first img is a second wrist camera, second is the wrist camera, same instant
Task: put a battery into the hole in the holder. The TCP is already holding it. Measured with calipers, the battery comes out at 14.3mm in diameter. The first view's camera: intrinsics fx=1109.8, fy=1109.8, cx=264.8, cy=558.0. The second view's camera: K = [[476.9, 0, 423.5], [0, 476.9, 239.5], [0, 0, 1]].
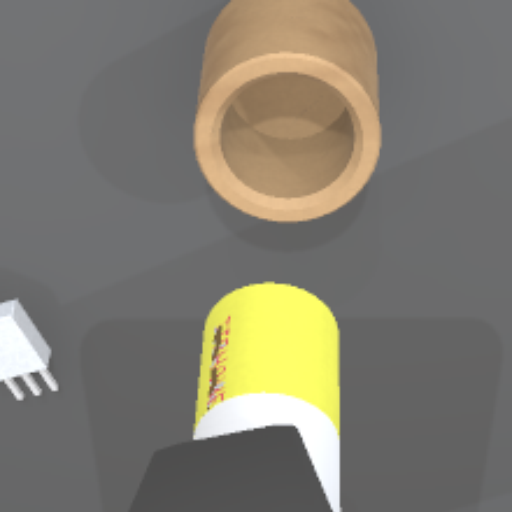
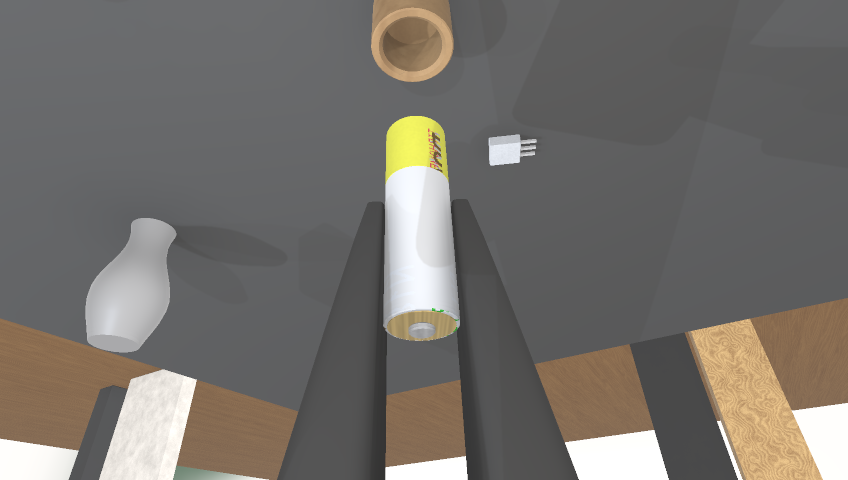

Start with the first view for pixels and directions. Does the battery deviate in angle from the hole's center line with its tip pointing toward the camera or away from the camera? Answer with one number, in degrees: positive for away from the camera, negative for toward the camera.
0

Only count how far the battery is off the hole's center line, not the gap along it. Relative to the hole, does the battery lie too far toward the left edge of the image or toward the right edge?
It lies too far toward the left edge.

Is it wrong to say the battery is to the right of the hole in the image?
Yes

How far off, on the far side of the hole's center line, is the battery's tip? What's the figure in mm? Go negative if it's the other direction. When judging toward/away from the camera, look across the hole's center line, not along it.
0.3
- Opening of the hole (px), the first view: [286, 144]
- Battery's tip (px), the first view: [271, 334]
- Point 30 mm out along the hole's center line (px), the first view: [280, 300]
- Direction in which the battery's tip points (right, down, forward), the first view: [0.03, -0.79, 0.61]
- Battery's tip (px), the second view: [415, 137]
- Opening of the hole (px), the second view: [412, 48]
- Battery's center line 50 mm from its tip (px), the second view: [421, 327]
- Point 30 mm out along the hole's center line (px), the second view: [414, 120]
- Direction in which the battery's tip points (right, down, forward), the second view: [-0.03, -0.82, 0.57]
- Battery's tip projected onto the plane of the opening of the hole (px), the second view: [412, 50]
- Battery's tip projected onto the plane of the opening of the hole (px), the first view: [280, 146]

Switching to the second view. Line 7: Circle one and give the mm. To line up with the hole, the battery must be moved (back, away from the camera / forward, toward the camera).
Forward, toward the camera, 0.8 mm

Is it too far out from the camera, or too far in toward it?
Too far out from the camera, 0.8 mm.
